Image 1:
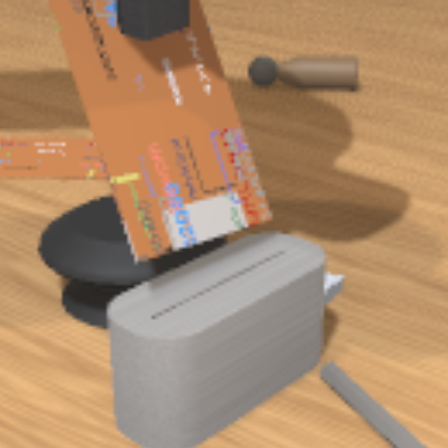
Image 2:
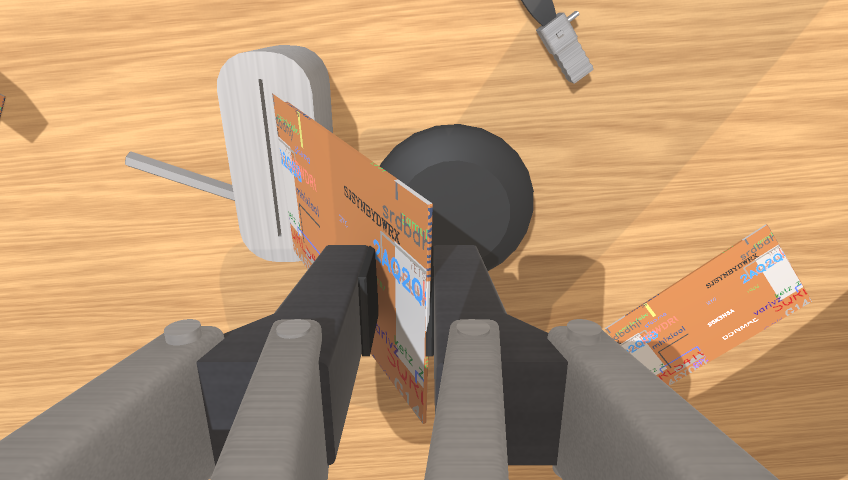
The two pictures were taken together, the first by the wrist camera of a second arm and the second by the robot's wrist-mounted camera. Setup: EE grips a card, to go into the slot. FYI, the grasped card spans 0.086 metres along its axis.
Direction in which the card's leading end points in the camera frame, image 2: [-0.53, -0.44, 0.72]

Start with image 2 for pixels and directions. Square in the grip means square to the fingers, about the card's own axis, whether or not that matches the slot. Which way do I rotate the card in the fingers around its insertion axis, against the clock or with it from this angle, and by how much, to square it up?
Against the clock, 1.5°

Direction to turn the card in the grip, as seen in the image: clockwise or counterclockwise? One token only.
counterclockwise
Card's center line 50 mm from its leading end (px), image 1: (154, 74)
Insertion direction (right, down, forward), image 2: [-0.03, -0.42, 0.90]

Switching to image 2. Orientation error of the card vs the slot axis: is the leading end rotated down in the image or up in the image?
Up

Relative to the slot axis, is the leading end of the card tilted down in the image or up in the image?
Up
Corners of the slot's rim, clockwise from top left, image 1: (153, 315), (281, 251), (284, 253), (156, 317)
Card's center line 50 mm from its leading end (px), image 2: (350, 247)
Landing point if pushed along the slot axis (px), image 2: (292, 168)

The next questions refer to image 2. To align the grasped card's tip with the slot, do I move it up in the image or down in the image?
Up

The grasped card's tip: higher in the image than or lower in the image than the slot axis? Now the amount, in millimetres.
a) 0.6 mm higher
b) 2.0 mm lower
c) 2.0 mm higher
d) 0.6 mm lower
b
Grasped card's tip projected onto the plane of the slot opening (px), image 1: (210, 272)
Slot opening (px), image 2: (270, 163)
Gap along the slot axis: 10.6 mm
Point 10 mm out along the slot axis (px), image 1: (223, 251)
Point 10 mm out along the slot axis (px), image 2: (262, 171)

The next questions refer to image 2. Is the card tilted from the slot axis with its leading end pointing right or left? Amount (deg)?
Left, 30.5 deg

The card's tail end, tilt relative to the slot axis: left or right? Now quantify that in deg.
Right, 30.5 deg
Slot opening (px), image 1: (223, 282)
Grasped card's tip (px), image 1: (209, 239)

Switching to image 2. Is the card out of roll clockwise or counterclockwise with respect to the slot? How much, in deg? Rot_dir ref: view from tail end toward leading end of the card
Counterclockwise, 1.3 deg
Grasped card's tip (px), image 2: (285, 178)

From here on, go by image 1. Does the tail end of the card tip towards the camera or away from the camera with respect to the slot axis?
Away
